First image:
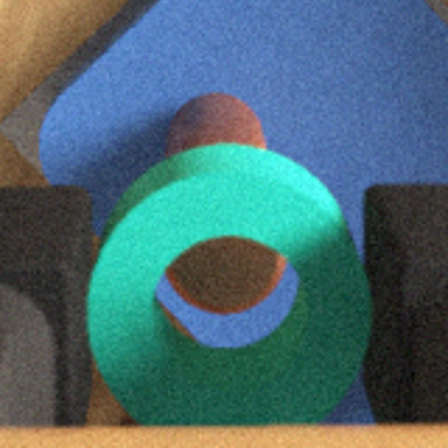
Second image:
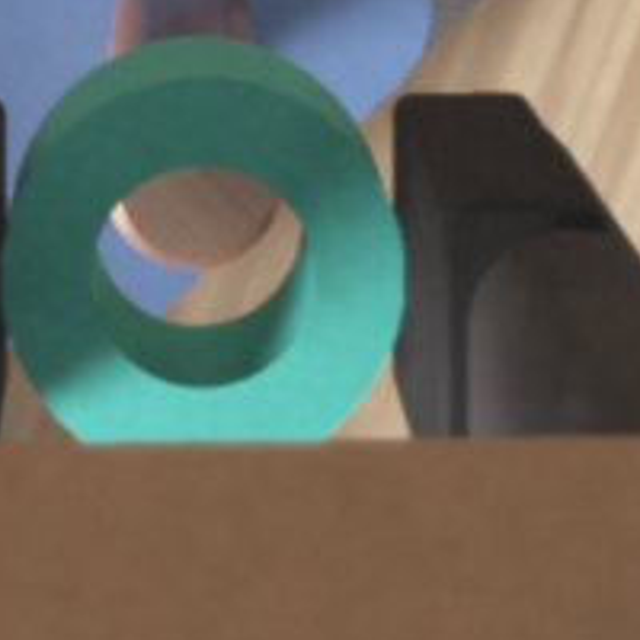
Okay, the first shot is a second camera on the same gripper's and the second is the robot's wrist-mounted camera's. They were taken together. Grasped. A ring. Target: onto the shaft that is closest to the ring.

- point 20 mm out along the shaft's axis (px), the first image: (229, 318)
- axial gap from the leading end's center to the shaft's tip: 8 mm
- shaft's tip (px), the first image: (224, 254)
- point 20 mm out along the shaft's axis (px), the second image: (202, 274)
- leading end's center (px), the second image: (198, 222)

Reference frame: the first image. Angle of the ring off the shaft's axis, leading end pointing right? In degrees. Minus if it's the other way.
0
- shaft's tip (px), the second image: (194, 183)
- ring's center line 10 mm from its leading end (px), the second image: (202, 270)

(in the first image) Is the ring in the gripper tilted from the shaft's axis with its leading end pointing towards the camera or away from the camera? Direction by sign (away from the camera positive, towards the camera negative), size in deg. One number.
0

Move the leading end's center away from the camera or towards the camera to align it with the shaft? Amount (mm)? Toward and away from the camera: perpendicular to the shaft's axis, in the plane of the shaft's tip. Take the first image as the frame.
0 mm
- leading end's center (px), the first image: (226, 275)
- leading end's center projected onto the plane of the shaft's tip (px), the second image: (195, 187)
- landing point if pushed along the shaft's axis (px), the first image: (224, 250)
